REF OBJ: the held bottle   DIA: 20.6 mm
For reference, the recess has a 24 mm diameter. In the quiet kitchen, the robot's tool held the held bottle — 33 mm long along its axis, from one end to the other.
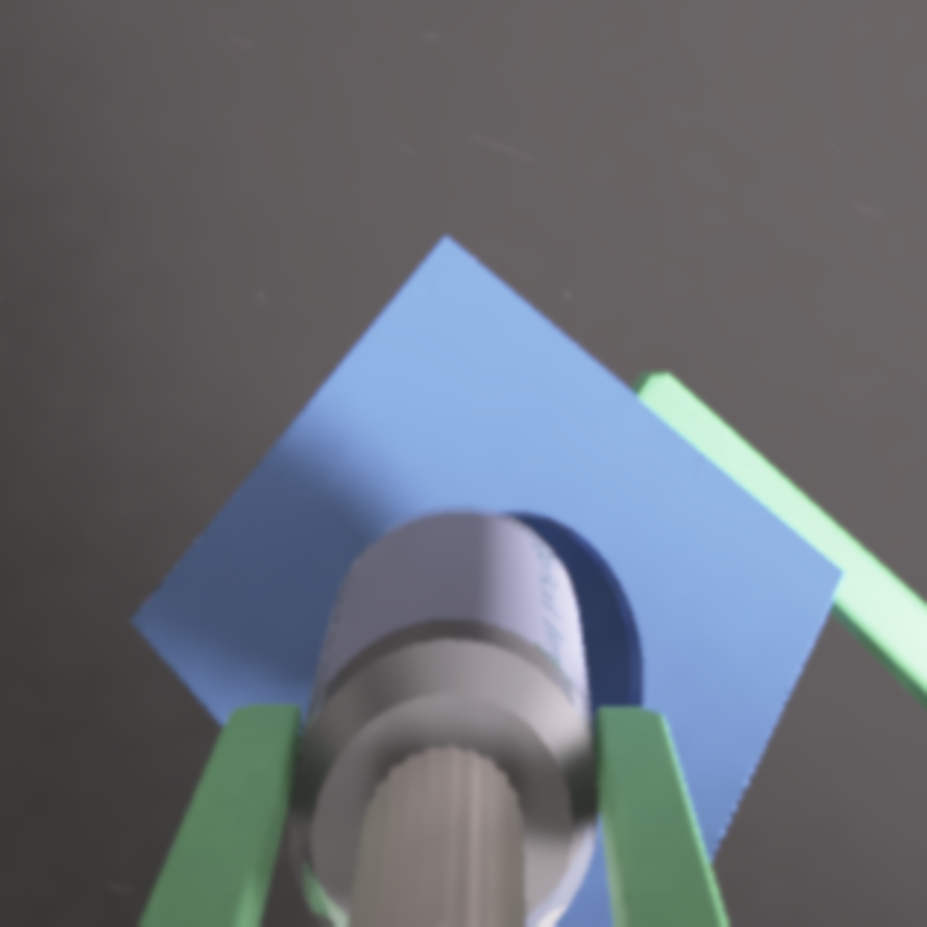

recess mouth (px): (509, 672)
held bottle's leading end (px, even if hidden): (455, 620)
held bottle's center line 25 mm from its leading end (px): (439, 894)
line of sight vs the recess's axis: 4°
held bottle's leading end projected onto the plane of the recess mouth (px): (456, 617)
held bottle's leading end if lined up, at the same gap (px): (511, 678)
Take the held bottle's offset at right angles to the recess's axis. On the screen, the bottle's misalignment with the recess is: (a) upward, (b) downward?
(a) upward
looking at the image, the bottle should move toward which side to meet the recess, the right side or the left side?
the right side
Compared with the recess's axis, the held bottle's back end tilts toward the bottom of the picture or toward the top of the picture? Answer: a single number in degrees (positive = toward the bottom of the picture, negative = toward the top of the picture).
+30
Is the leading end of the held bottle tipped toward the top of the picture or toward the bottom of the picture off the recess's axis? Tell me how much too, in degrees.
up, 30°
